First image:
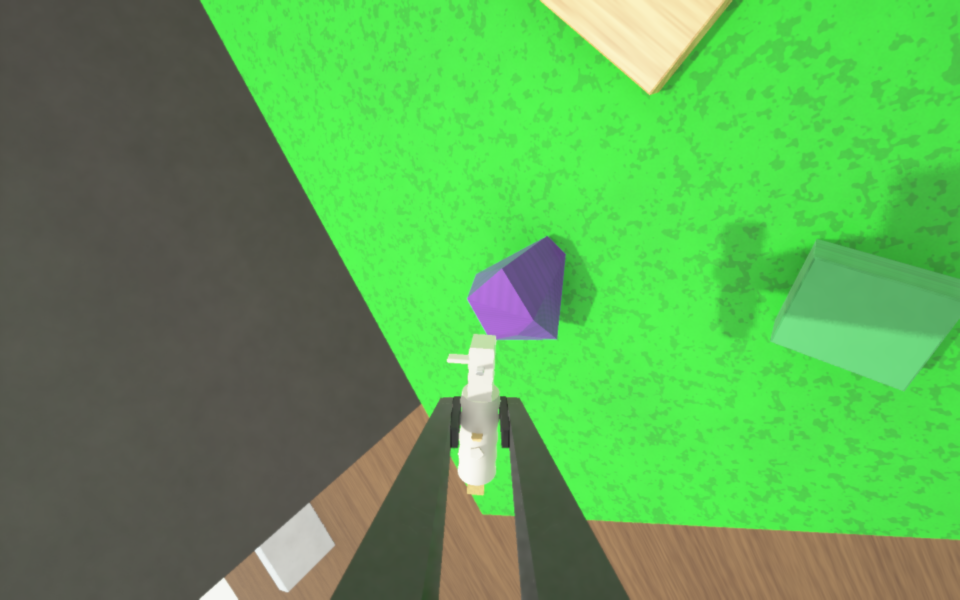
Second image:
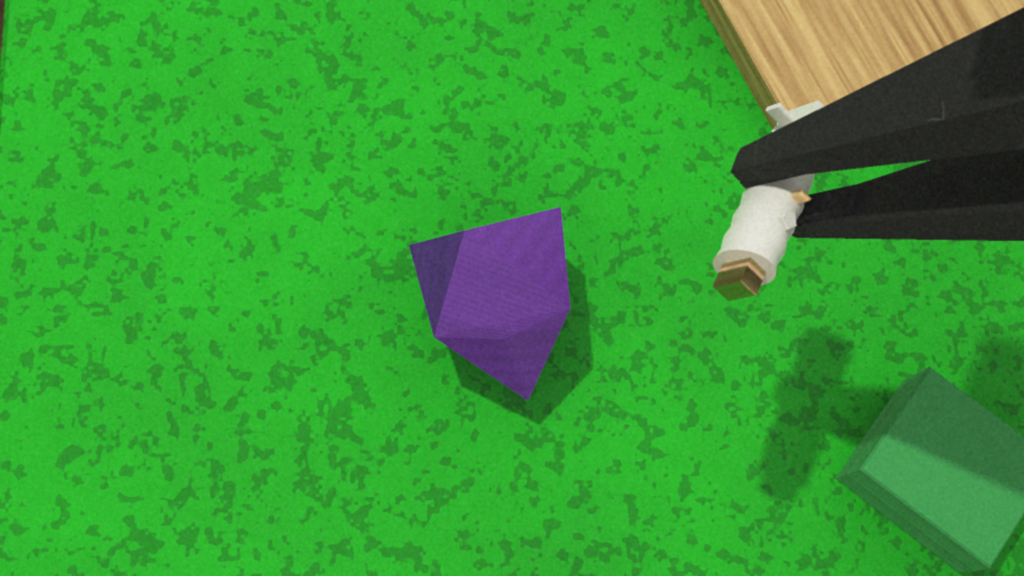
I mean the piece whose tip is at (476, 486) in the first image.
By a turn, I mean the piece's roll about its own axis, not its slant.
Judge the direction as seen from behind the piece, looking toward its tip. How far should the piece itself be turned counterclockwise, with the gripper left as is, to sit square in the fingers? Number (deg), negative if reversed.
5
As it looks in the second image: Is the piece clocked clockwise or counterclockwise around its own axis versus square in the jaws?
counterclockwise
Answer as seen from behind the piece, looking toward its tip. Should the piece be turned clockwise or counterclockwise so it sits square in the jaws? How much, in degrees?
5° counterclockwise
